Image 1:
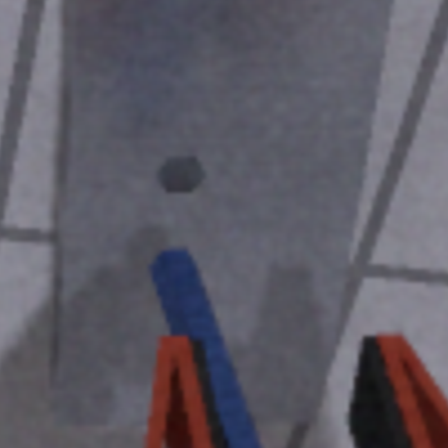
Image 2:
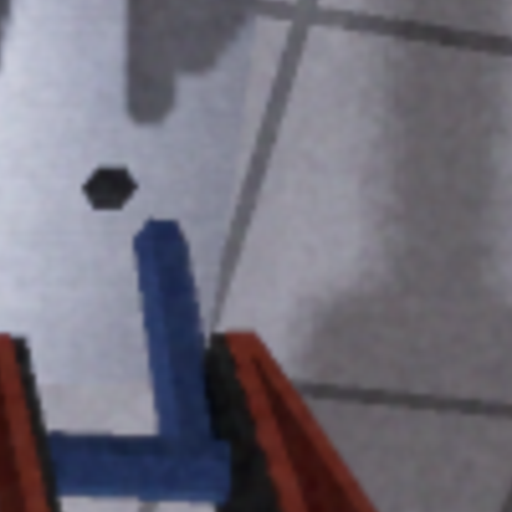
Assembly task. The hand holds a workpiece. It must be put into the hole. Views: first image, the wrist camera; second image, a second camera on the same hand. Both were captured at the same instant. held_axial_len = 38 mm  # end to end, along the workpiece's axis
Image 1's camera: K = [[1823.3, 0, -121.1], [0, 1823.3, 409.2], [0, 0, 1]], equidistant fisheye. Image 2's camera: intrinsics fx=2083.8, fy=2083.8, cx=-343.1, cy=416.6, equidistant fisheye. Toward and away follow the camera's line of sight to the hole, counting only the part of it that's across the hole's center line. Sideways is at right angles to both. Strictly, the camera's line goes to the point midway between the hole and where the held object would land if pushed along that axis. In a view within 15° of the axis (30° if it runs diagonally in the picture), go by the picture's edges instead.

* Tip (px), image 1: (171, 264)
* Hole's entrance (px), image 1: (180, 175)
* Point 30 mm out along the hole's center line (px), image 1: (216, 352)
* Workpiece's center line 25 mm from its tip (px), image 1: (227, 424)
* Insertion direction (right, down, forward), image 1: [0.00, -0.69, 0.72]
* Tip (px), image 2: (159, 238)
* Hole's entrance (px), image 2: (109, 187)
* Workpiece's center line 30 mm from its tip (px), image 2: (188, 432)
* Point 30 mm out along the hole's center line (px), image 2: (166, 365)
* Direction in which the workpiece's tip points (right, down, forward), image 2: [0.11, -0.61, 0.78]
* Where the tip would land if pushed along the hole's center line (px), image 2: (135, 167)
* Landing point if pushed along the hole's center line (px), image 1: (158, 192)
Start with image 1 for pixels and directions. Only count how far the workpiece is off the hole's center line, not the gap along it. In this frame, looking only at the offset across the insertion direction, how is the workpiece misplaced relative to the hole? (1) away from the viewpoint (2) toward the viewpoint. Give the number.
1
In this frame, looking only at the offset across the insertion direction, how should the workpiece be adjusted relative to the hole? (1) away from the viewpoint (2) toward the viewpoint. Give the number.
2
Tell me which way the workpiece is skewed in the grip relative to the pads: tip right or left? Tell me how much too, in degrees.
Left, 6°
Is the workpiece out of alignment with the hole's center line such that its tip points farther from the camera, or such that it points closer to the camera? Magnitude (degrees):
Closer, 2°
